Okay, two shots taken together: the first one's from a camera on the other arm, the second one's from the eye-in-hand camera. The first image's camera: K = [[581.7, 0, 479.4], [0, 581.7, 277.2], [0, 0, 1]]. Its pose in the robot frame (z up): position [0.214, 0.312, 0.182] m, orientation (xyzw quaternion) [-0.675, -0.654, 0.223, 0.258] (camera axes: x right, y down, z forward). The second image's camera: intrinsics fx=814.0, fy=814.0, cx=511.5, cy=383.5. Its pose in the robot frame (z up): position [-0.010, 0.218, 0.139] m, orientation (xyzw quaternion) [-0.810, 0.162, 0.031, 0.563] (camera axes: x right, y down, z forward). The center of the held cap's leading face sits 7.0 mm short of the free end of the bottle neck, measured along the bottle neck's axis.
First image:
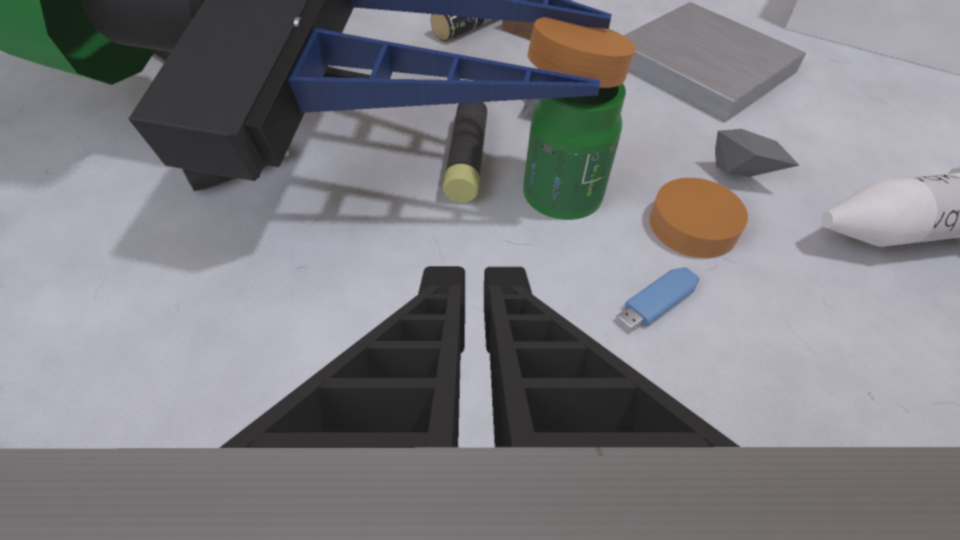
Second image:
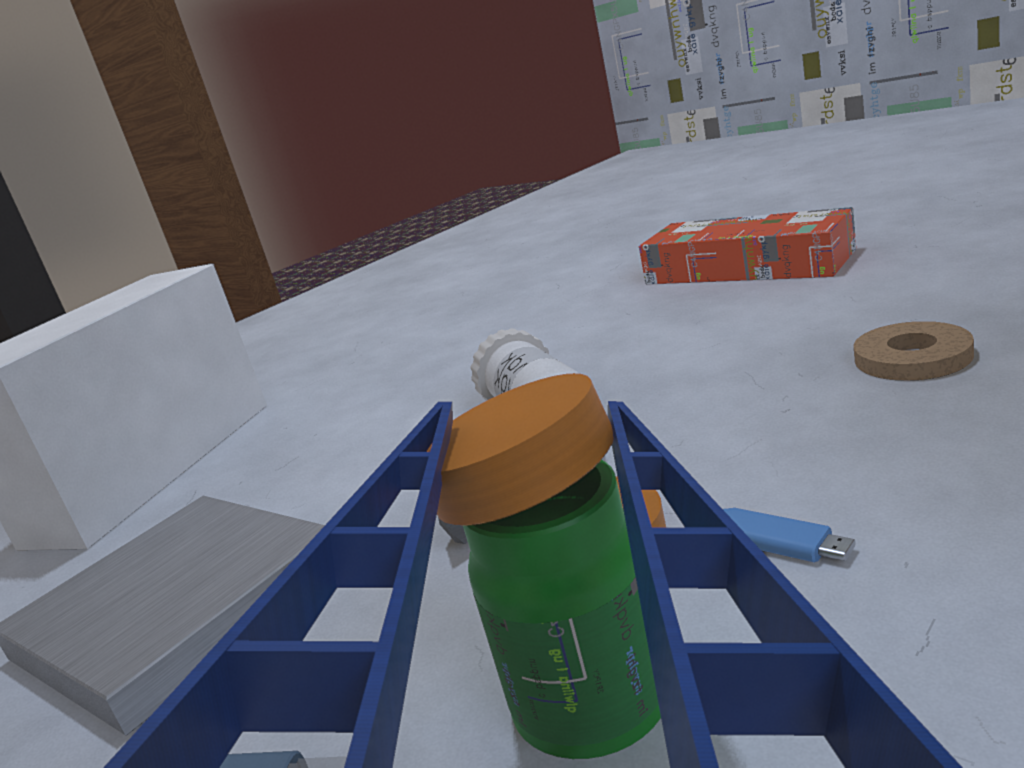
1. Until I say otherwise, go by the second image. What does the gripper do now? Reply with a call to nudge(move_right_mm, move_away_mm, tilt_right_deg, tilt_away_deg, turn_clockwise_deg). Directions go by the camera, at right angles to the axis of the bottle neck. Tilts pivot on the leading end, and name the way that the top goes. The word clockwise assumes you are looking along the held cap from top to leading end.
nudge(1.3, 4.1, 11, -8, 0)
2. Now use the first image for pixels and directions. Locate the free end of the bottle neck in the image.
[583, 84]
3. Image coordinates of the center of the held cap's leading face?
[576, 66]
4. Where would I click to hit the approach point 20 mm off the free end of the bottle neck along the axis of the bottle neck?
[593, 36]
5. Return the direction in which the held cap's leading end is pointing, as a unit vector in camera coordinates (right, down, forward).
[-0.19, 0.75, 0.63]
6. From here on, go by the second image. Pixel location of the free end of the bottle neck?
[536, 489]
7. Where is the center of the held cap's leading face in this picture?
[524, 470]
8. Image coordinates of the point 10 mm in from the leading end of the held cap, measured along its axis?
[503, 427]
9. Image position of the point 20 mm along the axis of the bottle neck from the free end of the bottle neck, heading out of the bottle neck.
[514, 403]
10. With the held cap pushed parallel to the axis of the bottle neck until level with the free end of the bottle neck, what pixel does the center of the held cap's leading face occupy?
[532, 500]
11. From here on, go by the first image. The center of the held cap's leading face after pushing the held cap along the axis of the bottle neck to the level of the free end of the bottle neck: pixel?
[573, 82]
